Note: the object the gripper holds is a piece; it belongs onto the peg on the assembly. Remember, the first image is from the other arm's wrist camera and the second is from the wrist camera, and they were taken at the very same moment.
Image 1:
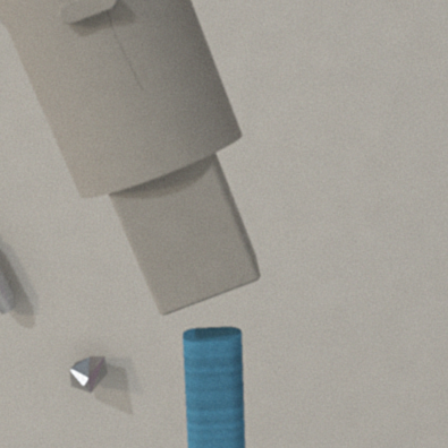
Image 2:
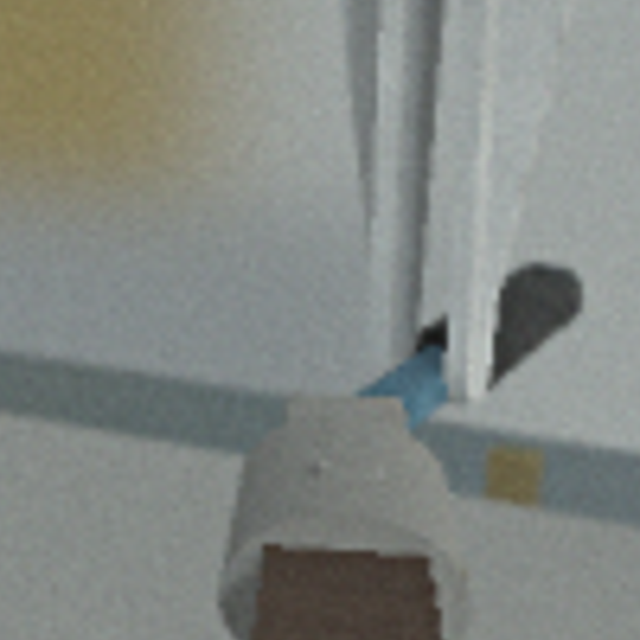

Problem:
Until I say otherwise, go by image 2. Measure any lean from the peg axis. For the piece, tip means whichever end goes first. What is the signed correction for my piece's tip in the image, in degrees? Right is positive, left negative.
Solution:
19°
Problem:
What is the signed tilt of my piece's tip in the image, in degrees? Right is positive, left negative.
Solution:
-19°
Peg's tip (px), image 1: (212, 333)
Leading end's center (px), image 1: (210, 285)
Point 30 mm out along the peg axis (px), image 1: (202, 84)
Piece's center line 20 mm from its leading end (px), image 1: (146, 129)
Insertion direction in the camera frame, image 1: [0.02, 0.97, 0.24]
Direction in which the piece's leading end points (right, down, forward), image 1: [0.35, 0.90, 0.25]
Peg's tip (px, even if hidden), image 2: (360, 428)
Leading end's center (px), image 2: (342, 442)
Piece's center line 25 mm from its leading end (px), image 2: (343, 517)
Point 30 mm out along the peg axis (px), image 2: (258, 502)
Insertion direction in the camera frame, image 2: [0.35, 0.07, 0.93]
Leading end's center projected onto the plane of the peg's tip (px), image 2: (360, 429)
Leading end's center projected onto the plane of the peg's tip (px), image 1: (212, 333)
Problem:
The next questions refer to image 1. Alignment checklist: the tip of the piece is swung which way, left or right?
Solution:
right
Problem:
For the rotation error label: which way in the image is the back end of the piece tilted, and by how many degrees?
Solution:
Left, 19°
